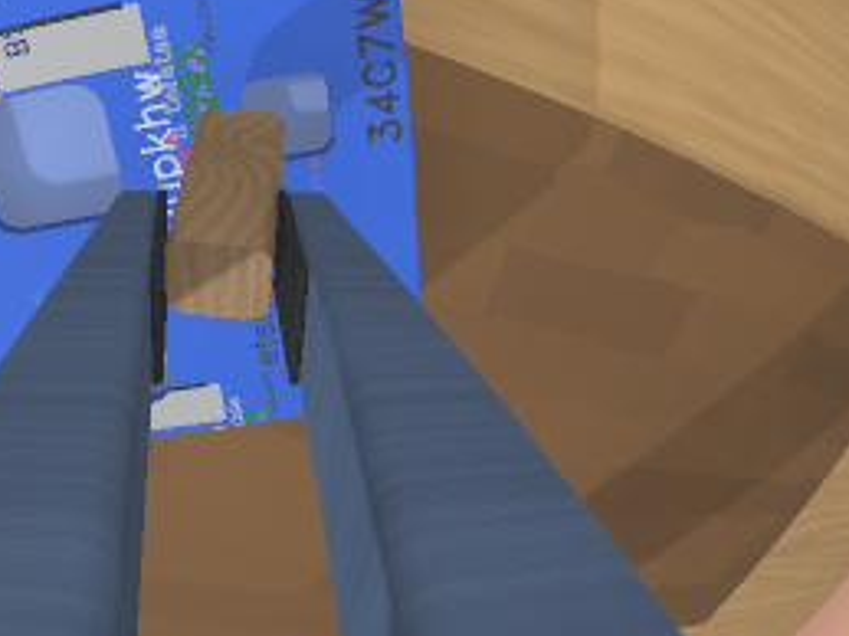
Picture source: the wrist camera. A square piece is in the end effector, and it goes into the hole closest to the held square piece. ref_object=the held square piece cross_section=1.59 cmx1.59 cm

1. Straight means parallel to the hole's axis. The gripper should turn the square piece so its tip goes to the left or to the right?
So the tip goes to the left.
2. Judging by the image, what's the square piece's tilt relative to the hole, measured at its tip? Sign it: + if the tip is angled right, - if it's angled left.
13°
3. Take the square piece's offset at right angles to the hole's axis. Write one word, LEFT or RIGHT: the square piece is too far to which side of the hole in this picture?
LEFT
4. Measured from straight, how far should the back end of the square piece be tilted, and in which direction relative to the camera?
14°, toward the camera
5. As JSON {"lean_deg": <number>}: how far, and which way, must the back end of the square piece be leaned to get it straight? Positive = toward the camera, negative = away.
{"lean_deg": 14}
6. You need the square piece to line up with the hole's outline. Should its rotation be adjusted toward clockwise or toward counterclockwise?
It should be adjusted toward counterclockwise.
